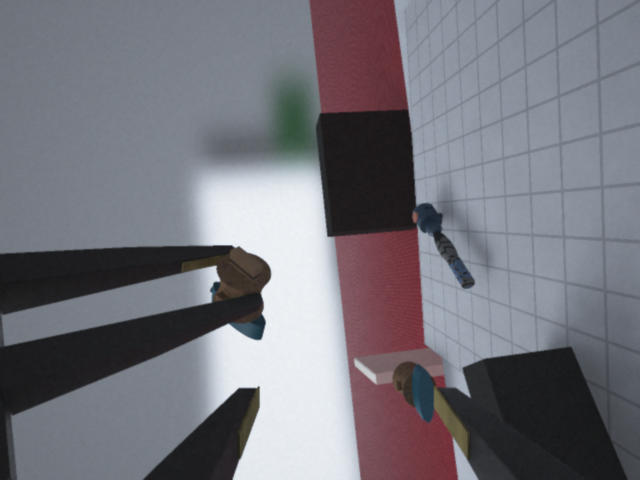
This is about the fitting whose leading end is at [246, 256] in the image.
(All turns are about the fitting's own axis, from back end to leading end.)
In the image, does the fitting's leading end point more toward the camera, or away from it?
toward

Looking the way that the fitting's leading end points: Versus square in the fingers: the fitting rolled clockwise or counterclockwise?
clockwise
